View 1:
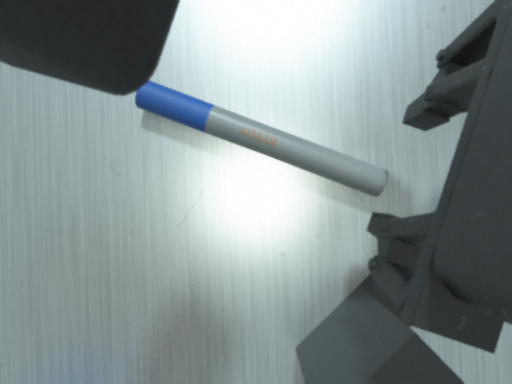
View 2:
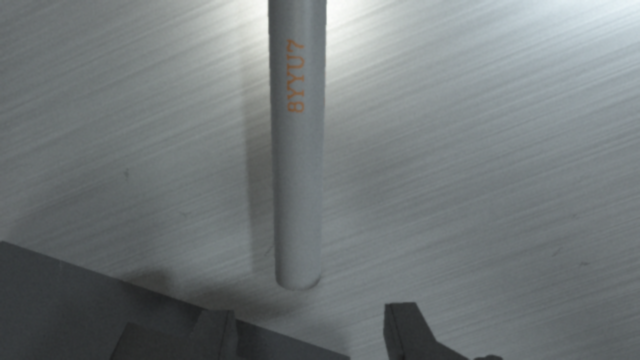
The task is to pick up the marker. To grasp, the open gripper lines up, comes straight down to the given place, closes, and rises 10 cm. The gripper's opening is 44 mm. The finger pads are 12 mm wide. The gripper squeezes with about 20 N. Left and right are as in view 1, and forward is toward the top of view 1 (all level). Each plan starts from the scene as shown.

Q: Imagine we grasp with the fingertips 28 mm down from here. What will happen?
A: It's held firmly, and lifts cleanly.

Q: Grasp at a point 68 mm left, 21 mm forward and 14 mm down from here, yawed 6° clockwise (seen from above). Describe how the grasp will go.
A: The fingers miss it, and close on air.

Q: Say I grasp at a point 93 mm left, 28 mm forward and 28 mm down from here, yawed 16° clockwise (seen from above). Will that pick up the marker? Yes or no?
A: Yes

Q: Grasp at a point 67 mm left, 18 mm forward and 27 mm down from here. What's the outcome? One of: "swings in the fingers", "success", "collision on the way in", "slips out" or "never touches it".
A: success

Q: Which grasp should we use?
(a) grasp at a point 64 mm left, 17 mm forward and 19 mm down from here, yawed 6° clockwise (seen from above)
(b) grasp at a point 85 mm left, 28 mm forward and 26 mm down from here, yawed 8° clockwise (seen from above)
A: (b)

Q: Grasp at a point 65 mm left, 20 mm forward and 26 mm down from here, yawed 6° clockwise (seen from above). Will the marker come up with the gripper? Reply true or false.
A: true

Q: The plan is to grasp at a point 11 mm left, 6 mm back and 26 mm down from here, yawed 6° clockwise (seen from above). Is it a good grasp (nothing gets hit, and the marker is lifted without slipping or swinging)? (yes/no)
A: yes

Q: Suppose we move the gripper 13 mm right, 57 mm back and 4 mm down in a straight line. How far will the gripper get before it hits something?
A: About 15 mm
